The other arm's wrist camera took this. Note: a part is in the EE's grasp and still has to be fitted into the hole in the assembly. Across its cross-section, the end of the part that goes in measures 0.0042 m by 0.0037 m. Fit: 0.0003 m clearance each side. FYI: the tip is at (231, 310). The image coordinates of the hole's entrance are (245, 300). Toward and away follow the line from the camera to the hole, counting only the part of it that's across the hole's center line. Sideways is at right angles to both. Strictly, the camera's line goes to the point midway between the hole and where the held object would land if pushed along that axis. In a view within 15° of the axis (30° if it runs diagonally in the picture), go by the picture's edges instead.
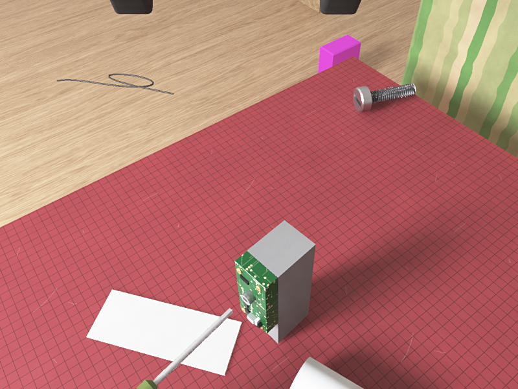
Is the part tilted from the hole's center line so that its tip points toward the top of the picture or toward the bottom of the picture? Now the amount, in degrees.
3 deg up
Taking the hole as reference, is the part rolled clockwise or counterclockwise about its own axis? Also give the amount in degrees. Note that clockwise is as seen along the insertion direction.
Hard to tell from this view: probably between 51 deg clockwise and 24 deg counterclockwise. I'd look again from closer, or from another side.
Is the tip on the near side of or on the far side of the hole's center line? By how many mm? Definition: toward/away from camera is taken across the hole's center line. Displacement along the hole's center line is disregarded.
Hard to tell from this view: probably between 11.0 mm to the near side and 0.0 mm. A closer look or another angle would help.
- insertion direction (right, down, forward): [0.72, -0.54, 0.44]
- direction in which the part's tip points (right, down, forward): [0.69, -0.57, 0.45]
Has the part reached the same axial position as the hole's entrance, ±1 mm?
no
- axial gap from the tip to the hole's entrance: 12.7 mm
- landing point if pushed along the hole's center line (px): (245, 298)
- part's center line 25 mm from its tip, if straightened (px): (203, 334)
